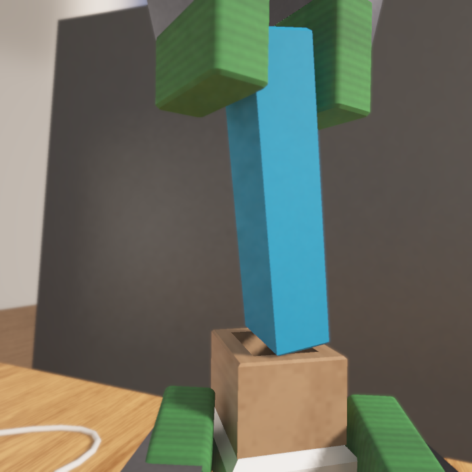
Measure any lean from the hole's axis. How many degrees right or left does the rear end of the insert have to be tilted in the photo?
5° right.

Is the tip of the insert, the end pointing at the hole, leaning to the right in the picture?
Yes

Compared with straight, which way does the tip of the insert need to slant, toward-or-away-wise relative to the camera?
Toward the camera

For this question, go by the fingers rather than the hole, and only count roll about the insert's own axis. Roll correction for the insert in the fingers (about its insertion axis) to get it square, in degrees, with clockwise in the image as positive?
-15°

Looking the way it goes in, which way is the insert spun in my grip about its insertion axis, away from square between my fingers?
Clockwise

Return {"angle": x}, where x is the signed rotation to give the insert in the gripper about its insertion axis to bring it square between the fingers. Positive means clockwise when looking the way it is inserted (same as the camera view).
{"angle": -15}

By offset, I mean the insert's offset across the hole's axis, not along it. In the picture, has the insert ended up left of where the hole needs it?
No

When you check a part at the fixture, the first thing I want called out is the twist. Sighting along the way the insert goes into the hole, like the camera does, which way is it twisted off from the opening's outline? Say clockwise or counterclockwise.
counterclockwise

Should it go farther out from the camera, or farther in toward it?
Farther out from the camera, 2 mm.

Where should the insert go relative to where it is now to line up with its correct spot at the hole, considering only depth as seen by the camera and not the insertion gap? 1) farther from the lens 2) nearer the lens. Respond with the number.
1

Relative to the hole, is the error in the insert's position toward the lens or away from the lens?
Toward the lens
